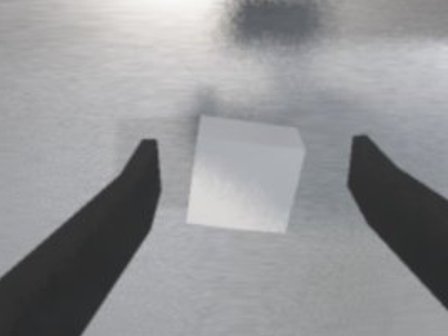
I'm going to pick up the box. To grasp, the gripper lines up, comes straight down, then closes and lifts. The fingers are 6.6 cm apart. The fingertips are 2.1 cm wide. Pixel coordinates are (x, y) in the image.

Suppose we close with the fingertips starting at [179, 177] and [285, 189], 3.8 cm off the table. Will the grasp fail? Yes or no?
Yes
